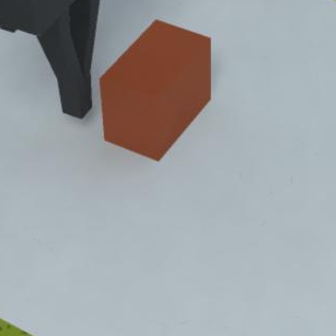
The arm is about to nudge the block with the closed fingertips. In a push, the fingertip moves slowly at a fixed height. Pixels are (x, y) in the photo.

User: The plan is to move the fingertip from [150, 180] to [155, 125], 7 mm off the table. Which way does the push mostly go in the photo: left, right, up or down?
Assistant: up

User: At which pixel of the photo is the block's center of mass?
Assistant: [157, 89]

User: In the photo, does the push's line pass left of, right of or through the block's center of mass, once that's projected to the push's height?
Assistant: Through it

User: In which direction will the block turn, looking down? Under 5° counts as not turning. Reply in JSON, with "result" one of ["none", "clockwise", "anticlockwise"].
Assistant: {"result": "none"}
